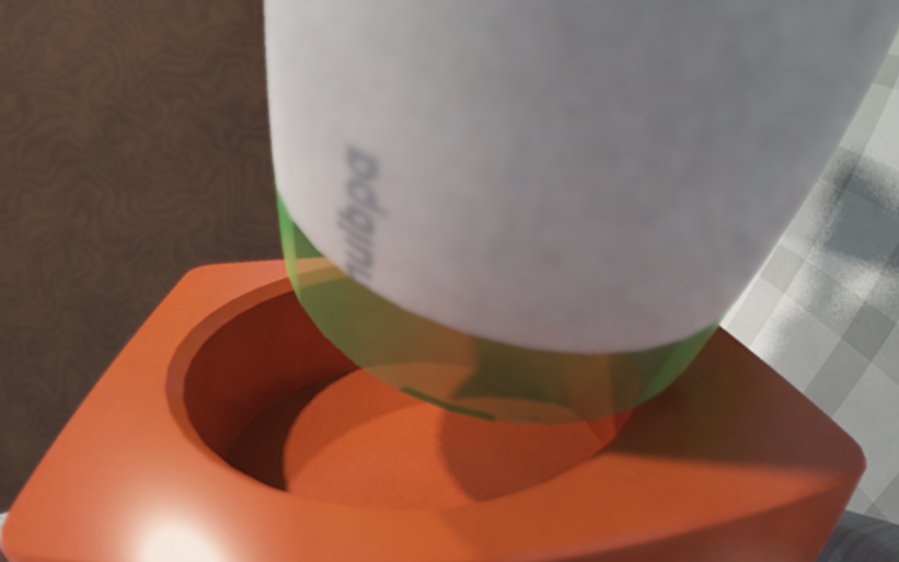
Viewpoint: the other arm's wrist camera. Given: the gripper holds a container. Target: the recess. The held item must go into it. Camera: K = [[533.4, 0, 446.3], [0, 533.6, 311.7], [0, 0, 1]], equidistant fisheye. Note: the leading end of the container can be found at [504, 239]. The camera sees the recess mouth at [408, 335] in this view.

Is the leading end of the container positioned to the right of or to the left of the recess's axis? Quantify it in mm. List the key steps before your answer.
Leading end at [504, 239], recess at [408, 335]
Gap along the axis ≈ 13.0 mm
Pushed straight in, it lands at [500, 324]
Its miss has a component of 92.1 px to the right
Scale that way ≈ 6.97 px/mm
Offset = 92.1 / 6.97 = 13.2 mm
Answer: right, 13.2 mm

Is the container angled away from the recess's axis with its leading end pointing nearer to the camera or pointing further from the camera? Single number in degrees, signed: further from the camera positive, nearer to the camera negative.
25

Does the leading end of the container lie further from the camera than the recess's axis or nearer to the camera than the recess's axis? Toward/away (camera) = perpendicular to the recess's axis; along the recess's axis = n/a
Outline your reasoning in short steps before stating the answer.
Leading end at [504, 239], recess at [408, 335]
Gap along the axis ≈ 13.0 mm
Pushed straight in, it lands at [500, 324]
Its miss has a component of 11.4 px further from the camera
Scale that way ≈ 3.05 px/mm
Offset = 11.4 / 3.05 = 3.7 mm
Answer: further

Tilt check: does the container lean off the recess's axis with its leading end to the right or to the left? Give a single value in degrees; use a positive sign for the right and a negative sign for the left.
-8

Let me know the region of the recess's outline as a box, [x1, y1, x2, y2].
[180, 261, 640, 494]

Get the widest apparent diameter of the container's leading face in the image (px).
396 px

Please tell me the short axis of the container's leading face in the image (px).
270 px

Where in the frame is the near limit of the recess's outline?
[380, 494]

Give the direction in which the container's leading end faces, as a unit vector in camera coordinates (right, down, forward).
[-0.13, 0.64, 0.75]

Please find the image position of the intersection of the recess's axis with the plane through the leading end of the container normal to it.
[406, 246]

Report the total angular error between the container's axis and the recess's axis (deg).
26 deg
